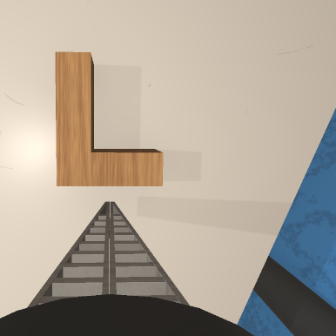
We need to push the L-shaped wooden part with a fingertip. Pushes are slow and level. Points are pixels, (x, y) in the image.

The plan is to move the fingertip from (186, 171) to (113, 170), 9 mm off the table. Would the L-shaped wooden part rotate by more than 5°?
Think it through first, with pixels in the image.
In the image, it goes mostly left.
The center of mass is at (94, 137).
The push's line passes below the center of mass.
Pushing left, below the center of mass, turns it clockwise.
Answer: Yes
